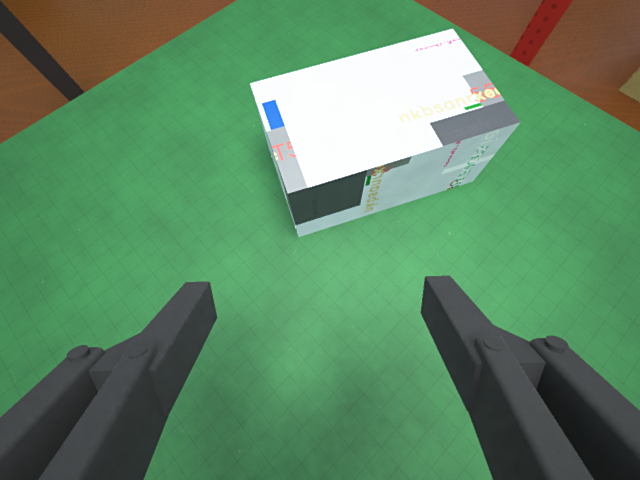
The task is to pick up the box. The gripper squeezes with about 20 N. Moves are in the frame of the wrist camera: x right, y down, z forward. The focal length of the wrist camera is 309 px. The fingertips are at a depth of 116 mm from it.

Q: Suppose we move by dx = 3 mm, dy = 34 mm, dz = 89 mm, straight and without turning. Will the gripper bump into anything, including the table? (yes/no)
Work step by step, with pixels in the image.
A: Path of the gripper's tip: (317, 298) to (322, 324)
Height above the table: 123 mm to 27 mm
Nothing is in the way.
Answer: no

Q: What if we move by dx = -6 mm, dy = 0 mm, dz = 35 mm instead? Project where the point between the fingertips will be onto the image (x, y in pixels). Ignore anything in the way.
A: (304, 284)

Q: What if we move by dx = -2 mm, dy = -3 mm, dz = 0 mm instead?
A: (311, 290)

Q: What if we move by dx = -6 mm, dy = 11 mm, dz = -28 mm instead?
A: (295, 357)

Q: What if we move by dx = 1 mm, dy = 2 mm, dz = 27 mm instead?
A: (321, 291)
